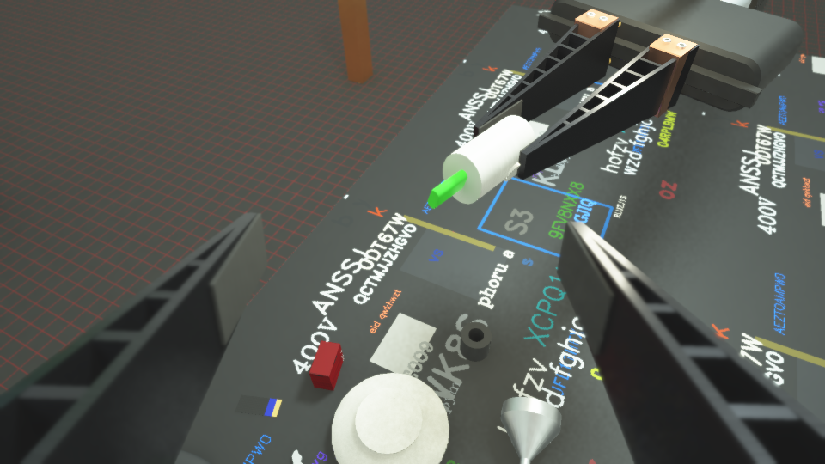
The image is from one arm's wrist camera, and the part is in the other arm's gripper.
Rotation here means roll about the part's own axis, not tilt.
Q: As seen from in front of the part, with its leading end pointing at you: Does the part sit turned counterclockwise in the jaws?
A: No
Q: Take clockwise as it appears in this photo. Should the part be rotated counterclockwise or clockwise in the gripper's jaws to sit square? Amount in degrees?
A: Counterclockwise, 19 degrees
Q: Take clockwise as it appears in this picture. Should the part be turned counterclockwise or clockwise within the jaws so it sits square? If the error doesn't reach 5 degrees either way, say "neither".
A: Counterclockwise
